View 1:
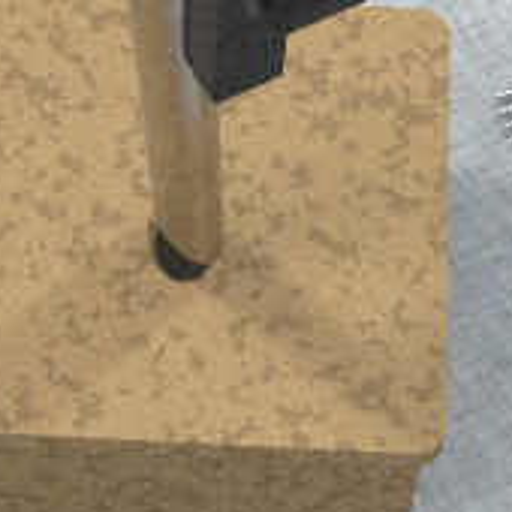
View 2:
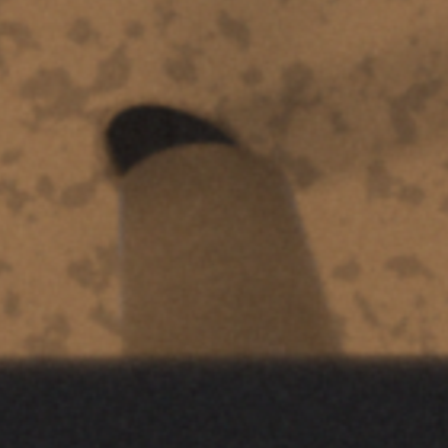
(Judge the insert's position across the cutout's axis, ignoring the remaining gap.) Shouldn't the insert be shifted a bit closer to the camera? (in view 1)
No

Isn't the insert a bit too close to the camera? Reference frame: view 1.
Yes

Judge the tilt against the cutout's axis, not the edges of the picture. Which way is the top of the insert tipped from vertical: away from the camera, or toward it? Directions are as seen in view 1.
toward

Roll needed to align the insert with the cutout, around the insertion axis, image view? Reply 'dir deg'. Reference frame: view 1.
cw 32

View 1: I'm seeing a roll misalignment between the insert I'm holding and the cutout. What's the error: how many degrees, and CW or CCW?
32° CCW
